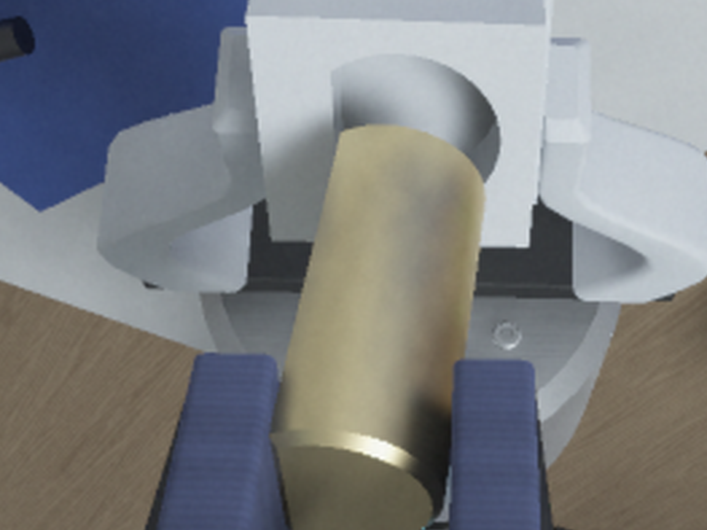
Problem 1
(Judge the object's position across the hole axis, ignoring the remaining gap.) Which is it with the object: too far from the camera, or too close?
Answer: Too far from the camera, 4.0 mm.
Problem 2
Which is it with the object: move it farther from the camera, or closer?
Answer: Move it closer to the camera, 4.0 mm.
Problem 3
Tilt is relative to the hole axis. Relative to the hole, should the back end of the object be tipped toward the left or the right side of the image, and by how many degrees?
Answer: Toward the right side, 5 degrees
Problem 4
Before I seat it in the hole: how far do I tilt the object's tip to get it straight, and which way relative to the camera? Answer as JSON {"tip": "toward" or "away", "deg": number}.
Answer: {"tip": "away", "deg": 7}
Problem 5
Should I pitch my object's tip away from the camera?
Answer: Yes.
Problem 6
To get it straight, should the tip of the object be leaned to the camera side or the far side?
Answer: Lean it 7° to the far side.
